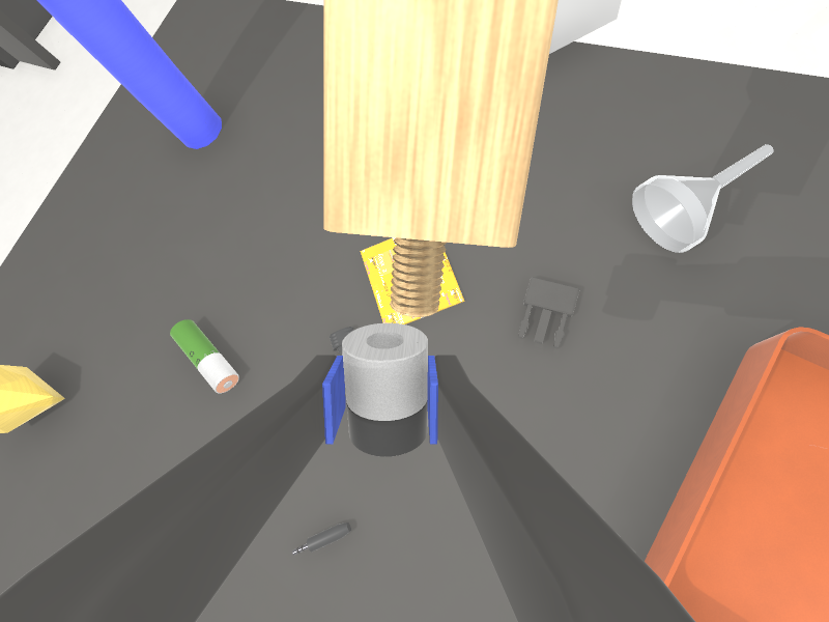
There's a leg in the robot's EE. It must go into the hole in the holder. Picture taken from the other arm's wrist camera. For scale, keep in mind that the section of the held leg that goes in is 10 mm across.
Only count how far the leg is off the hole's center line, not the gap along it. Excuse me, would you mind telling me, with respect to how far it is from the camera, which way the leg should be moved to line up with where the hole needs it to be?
Farther from the camera
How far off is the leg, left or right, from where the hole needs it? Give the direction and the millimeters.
7.1 mm right
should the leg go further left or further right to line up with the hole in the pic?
further left
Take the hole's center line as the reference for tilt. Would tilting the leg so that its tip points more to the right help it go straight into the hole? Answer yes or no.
yes
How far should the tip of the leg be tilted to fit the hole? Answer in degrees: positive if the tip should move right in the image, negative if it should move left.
+5°
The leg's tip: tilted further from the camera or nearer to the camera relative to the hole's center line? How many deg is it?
3° further
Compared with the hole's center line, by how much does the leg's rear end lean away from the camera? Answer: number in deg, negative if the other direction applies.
-3
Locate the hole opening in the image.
[385, 340]
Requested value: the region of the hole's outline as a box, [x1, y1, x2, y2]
[366, 332, 404, 348]
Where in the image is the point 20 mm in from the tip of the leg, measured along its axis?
[423, 205]
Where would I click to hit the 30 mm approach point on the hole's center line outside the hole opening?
[381, 237]
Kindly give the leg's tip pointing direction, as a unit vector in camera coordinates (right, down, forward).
[-0.08, 0.90, 0.43]
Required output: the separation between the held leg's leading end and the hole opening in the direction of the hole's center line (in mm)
23.5
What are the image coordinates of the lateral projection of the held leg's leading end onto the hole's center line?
[382, 261]
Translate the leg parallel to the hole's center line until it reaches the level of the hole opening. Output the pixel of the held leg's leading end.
[415, 406]
